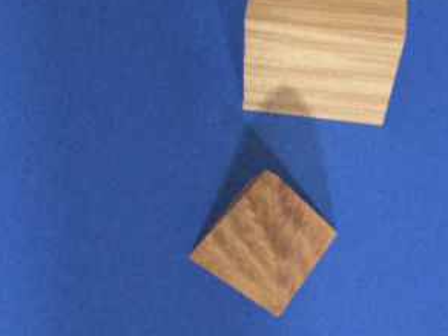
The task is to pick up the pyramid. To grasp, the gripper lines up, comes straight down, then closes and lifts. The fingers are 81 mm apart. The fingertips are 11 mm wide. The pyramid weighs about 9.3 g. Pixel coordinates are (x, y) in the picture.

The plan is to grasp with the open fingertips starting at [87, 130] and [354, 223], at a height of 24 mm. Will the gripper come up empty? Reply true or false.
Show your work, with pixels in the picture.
Way in: clear.
The fingers overlap it by 16 mm from their tips.
Width at the pads: 14 mm
Once gripped, the pads press on it about 20° from head-on.
Weight: about 9.3 g
Center of mass: [264, 228], 4 mm horizontally from the middle of where it's gripped
The pads can hold that.
Answer: false
